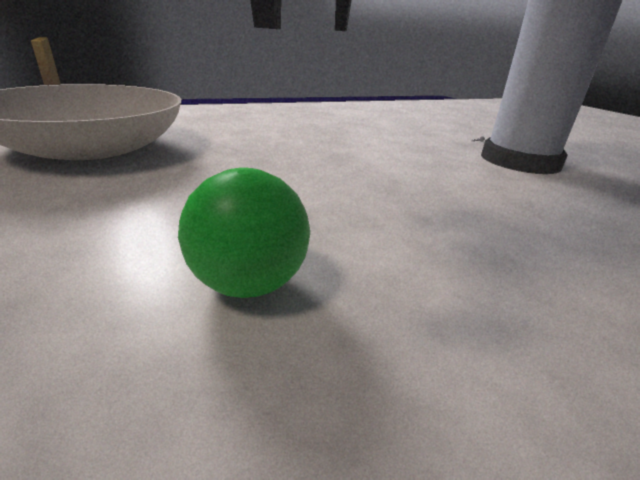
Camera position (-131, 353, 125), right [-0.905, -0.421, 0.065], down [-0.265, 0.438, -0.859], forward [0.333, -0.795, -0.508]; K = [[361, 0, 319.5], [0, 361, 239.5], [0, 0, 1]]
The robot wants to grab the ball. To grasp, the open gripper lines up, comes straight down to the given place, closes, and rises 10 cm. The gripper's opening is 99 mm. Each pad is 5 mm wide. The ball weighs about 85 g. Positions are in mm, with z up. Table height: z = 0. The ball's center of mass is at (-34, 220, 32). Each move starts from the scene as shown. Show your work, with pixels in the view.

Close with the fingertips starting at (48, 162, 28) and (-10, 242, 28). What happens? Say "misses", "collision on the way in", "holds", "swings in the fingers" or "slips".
Open fingertips: (198, 173) and (180, 245)
Their height above the table: 28 mm
Way in: a finger hits the ball at (181, 216).
Answer: collision on the way in

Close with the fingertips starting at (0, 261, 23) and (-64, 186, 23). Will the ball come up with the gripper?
Open fingertips: (133, 268) and (325, 235)
Their height above the table: 23 mm
Way in: clear.
The fingers overlap it by 42 mm from their tips.
Width at the pads: 64 mm
Once gripped, the pads press on it head-on.
Weight: about 85 g
Center of mass: (246, 232), 1 mm horizontally from the middle of where it's gripped
The pads can hold that.
Answer: Yes
